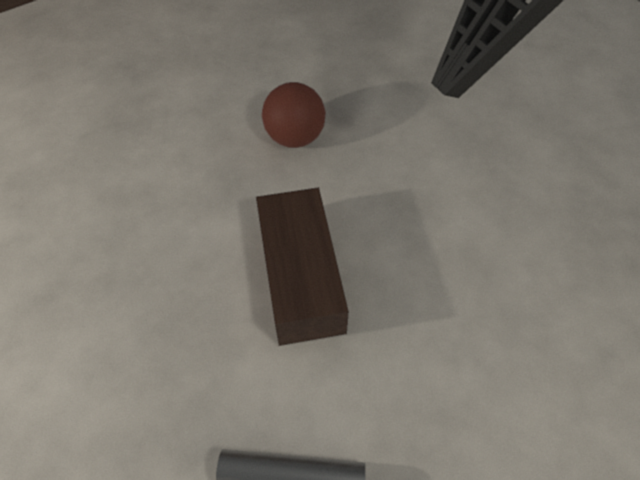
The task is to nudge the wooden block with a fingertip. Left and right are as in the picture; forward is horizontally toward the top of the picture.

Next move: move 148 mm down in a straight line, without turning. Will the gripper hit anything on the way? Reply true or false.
true
